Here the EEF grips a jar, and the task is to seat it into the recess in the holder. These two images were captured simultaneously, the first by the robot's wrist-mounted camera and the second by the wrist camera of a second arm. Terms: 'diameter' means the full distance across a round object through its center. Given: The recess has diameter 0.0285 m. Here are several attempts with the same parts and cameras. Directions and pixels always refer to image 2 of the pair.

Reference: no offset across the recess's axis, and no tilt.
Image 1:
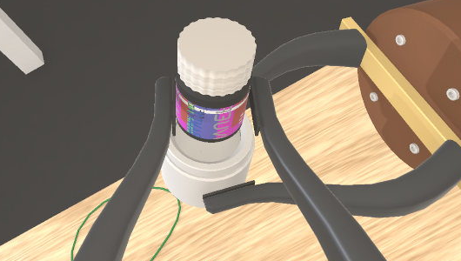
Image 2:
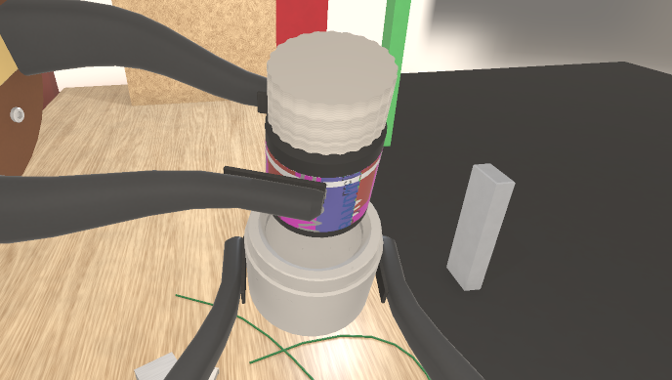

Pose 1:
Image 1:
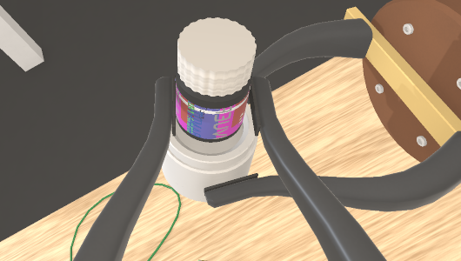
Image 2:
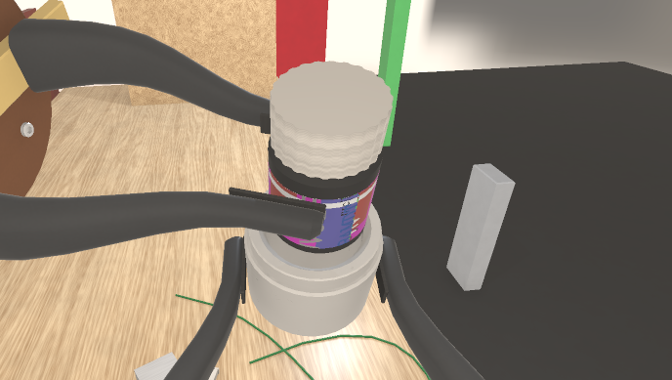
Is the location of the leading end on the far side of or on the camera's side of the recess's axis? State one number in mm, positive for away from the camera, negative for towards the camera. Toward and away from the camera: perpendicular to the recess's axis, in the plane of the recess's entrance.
0.1

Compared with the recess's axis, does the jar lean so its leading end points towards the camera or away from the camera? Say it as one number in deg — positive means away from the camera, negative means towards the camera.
0

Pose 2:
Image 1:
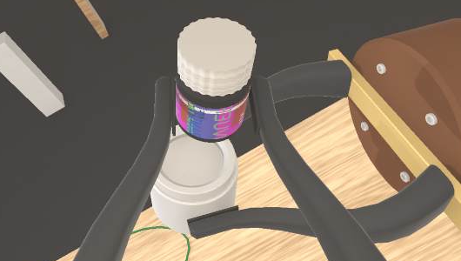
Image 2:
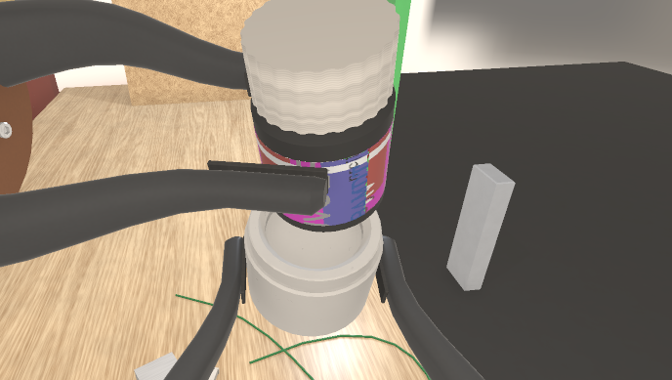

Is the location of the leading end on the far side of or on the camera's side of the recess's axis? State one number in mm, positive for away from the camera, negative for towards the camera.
-7.6

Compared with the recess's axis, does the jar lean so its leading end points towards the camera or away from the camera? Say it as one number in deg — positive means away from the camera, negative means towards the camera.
2

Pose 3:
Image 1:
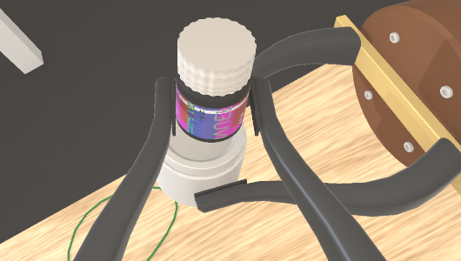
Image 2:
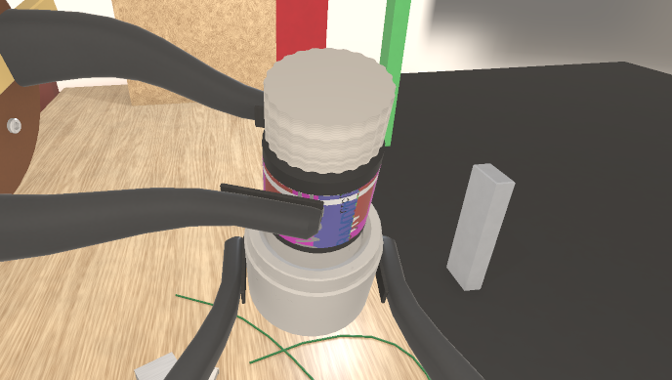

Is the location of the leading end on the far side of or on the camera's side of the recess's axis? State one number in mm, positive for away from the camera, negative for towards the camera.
-3.6

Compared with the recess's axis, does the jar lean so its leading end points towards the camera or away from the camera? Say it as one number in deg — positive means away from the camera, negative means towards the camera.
0
